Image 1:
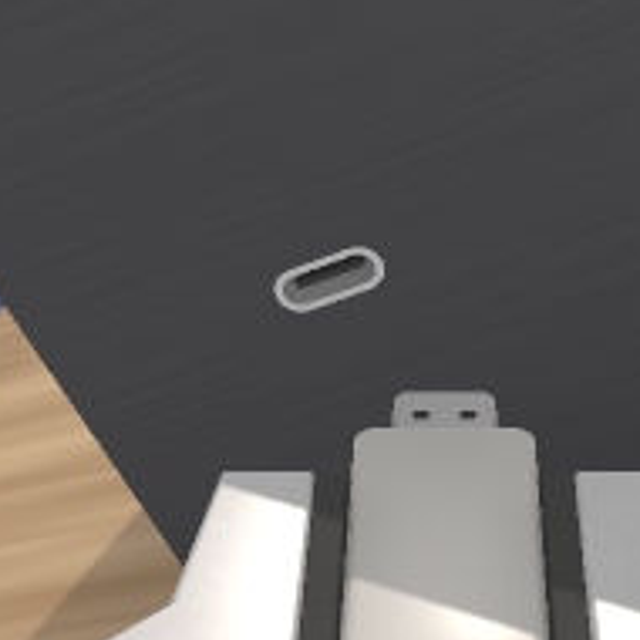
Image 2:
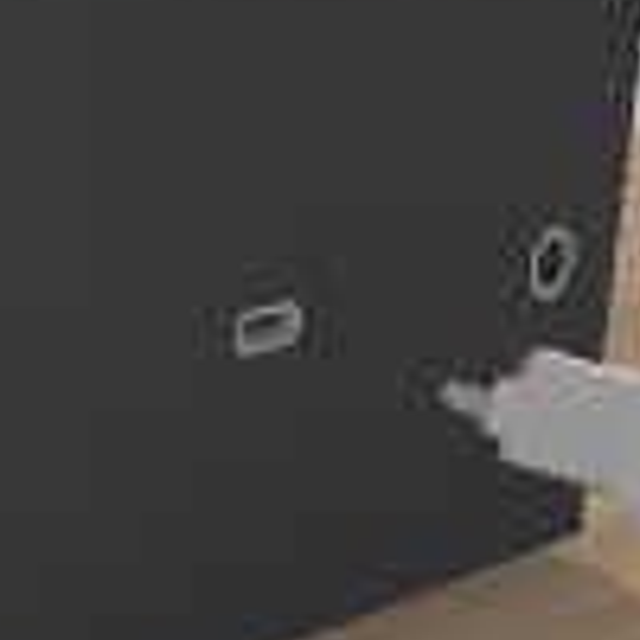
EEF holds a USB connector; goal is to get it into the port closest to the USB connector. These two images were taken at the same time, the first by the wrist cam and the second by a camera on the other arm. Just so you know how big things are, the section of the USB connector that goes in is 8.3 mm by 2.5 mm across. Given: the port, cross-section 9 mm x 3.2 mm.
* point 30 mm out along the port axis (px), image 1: (306, 493)
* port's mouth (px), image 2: (267, 328)
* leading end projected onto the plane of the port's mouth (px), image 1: (444, 283)
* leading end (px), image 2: (462, 398)
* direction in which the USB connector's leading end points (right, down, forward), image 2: [-0.81, -0.22, 0.54]
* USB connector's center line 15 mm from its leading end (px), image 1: (444, 523)
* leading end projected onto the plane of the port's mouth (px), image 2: (320, 355)
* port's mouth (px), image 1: (329, 279)
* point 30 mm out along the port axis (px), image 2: (514, 402)
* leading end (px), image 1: (444, 402)
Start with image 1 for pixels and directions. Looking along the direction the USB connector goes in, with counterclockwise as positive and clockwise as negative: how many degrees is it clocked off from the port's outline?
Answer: -23°
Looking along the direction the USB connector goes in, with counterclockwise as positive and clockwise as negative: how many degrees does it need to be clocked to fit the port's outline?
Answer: 23°
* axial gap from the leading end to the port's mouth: 18 mm
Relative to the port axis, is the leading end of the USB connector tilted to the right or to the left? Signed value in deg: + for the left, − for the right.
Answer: 0
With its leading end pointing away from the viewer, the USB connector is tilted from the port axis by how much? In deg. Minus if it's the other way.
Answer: 0
